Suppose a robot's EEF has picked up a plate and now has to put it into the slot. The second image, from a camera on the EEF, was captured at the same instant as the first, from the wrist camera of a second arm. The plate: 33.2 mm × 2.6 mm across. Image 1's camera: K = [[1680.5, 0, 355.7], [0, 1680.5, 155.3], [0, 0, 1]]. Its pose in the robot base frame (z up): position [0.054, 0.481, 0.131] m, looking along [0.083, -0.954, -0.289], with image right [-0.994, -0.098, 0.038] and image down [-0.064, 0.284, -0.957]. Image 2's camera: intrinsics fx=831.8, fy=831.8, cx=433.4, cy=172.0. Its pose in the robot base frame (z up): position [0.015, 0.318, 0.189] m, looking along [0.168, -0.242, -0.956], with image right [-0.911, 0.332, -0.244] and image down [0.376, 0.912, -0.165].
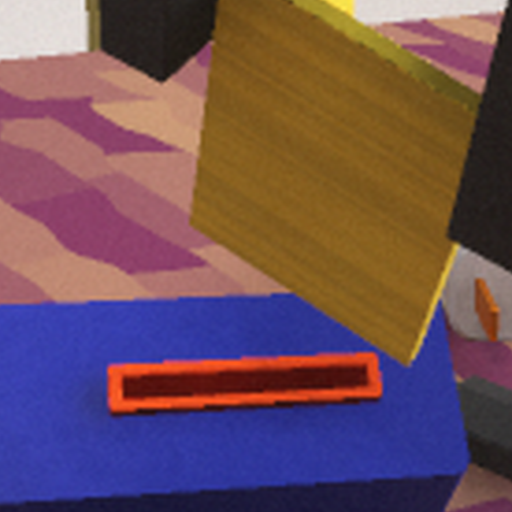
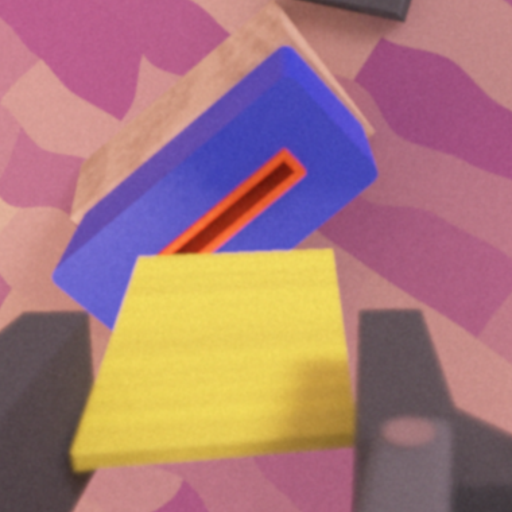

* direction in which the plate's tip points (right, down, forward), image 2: [-0.17, -0.35, 0.92]

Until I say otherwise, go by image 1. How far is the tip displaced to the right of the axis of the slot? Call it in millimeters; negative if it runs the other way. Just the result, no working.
4.2

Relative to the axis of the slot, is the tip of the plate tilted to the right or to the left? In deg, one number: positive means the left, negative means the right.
0
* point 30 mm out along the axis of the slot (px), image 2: (217, 289)
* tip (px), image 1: (302, 288)
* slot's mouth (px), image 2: (226, 219)
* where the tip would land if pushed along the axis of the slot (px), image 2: (242, 205)
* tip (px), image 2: (237, 259)

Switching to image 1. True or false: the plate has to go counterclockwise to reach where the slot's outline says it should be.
True.

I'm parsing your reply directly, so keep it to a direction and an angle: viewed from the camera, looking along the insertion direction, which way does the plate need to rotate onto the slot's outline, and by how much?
counterclockwise 41°
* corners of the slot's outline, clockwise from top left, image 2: (158, 265), (283, 161), (295, 173), (170, 276)
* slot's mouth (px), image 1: (246, 380)
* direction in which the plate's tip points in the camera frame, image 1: [-0.15, 0.56, 0.81]

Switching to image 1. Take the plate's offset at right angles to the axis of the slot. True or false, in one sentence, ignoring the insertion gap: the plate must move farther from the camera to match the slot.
False, it must not move farther from the camera.
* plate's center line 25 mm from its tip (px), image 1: (329, 179)
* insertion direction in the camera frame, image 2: [-0.18, -0.35, 0.92]
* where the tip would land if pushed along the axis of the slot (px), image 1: (278, 378)
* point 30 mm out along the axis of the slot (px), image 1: (272, 269)

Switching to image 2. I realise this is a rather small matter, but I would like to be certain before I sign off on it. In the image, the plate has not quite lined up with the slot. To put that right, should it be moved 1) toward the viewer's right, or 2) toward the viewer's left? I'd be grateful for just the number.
2

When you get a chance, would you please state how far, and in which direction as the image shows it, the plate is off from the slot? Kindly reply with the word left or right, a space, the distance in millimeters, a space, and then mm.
right 2.8 mm
